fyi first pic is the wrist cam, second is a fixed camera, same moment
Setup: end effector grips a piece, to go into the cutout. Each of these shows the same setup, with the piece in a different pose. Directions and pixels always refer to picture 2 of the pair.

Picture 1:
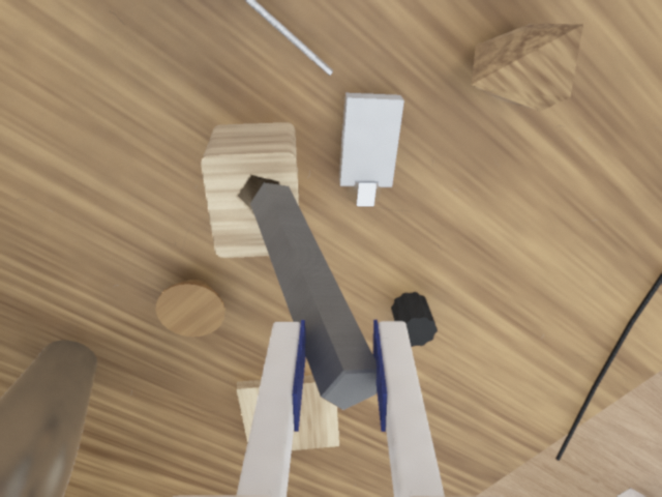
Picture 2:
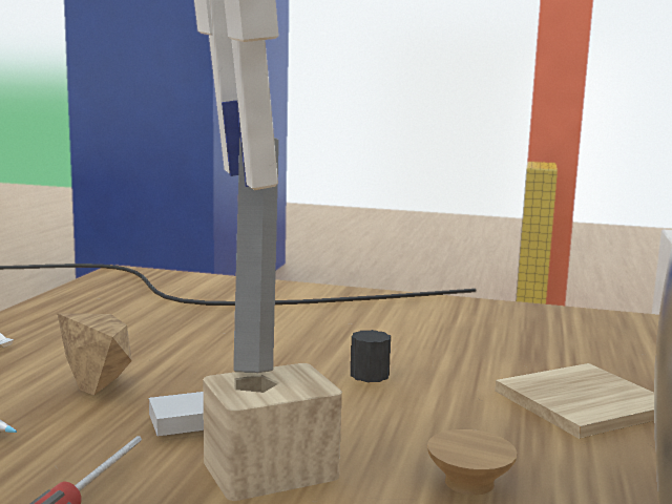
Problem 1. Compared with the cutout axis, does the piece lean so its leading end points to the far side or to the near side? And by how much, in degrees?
15 degrees to the near side
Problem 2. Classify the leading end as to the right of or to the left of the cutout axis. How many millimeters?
1.5 mm left
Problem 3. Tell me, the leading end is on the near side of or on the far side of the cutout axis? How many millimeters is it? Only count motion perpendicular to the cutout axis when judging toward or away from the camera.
4.6 mm to the far side
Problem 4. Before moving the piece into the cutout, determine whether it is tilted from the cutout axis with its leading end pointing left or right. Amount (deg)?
1 degree left
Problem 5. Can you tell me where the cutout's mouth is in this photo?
[254, 383]
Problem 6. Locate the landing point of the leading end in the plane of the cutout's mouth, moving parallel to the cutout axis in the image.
[251, 379]
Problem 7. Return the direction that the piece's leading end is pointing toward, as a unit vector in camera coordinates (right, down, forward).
[-0.02, 1.00, -0.05]

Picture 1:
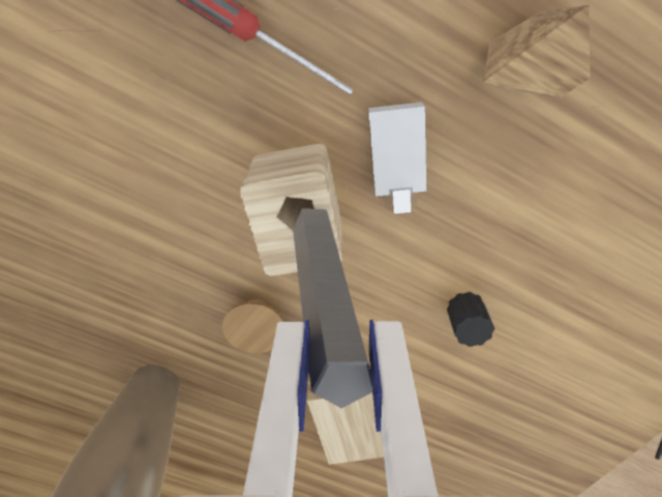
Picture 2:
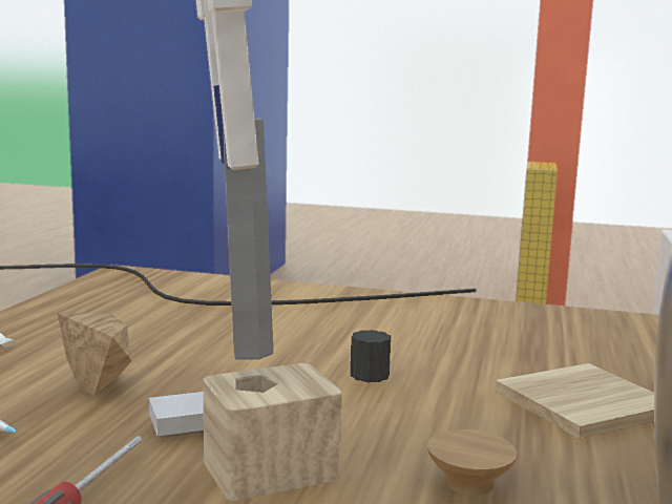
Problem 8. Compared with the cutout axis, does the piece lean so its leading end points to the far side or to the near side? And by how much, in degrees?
7 degrees to the near side
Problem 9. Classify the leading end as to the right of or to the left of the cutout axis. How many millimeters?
1.3 mm left
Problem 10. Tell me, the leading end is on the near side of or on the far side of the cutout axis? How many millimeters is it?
7.5 mm to the far side
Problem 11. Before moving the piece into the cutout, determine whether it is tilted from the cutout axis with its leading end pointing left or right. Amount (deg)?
3 degrees right
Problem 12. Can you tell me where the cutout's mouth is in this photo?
[254, 383]
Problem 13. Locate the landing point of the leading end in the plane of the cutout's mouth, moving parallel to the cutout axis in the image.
[251, 377]
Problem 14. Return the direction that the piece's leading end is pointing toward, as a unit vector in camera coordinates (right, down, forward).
[0.04, 0.99, 0.10]
